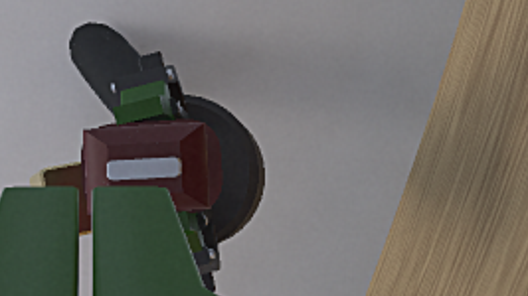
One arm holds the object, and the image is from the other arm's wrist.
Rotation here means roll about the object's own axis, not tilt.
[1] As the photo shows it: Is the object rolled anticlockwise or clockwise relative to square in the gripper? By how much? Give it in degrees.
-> 9.8° clockwise
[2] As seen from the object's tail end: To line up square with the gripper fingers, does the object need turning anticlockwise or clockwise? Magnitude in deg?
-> 9.8° clockwise
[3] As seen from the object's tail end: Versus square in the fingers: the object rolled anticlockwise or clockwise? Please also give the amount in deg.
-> 9.8° anticlockwise
